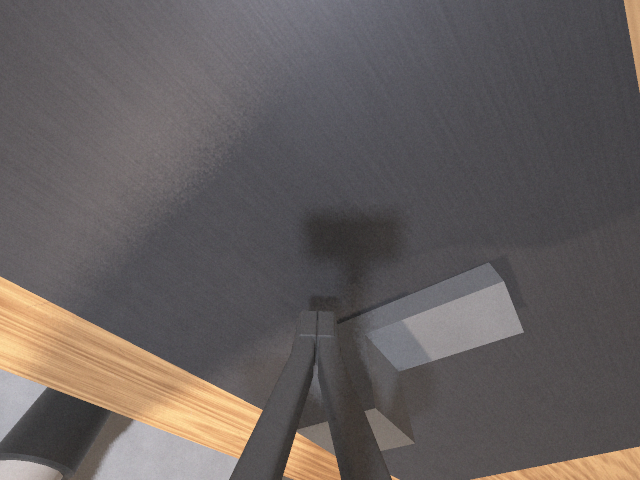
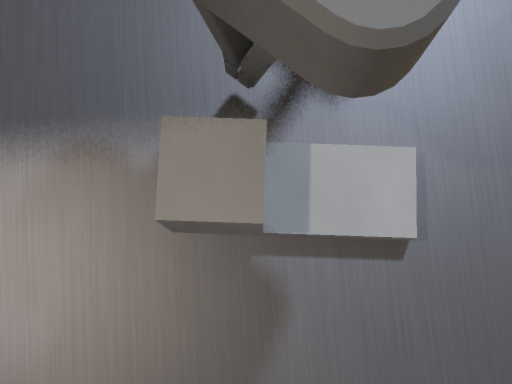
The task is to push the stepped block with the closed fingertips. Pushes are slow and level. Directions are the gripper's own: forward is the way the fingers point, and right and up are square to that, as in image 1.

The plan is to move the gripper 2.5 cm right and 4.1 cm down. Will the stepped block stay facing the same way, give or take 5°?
No.

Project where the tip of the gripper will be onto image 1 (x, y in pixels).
(357, 371)
